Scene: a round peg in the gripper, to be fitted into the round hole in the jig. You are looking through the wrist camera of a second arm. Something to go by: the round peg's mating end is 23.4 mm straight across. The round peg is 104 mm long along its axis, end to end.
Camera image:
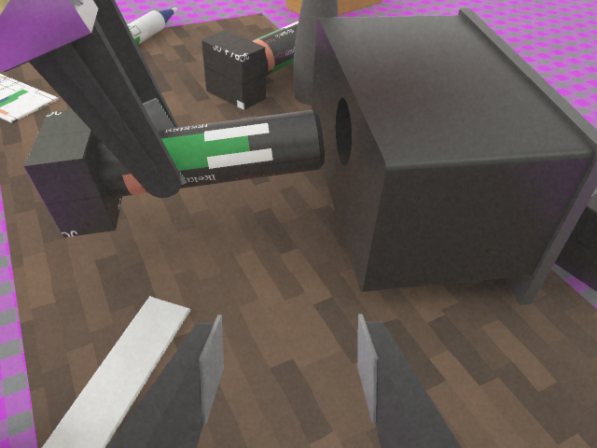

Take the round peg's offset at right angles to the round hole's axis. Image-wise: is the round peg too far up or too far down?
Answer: Too far down

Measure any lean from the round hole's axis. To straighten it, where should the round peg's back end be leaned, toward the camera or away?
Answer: It should be leaned toward the camera.

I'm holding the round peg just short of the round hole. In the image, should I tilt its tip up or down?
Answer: Down

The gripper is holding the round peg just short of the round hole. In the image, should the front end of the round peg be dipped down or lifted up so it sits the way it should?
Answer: down

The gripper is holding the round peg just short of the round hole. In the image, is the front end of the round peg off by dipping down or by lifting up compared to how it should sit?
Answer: up
